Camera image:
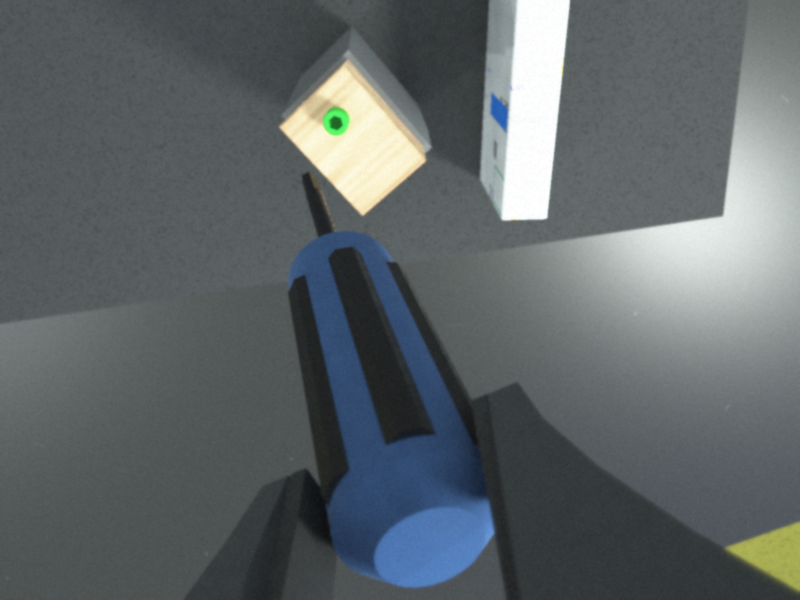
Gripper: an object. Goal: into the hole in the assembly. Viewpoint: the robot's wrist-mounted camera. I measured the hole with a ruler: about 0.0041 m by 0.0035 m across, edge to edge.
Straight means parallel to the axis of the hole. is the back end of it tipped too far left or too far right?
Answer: right
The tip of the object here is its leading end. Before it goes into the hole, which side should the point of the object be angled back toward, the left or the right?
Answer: It should be angled back toward the right.
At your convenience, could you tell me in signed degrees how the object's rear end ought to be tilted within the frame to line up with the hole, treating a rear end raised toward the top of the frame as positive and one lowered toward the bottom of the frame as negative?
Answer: +5°
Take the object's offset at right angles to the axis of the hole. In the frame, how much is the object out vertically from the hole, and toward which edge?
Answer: 3.9 mm, toward the bottom edge
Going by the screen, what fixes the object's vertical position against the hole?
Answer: Bring it higher
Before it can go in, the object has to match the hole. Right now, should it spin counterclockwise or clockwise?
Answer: counterclockwise
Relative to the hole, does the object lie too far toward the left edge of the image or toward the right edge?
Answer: It lies too far toward the left edge.
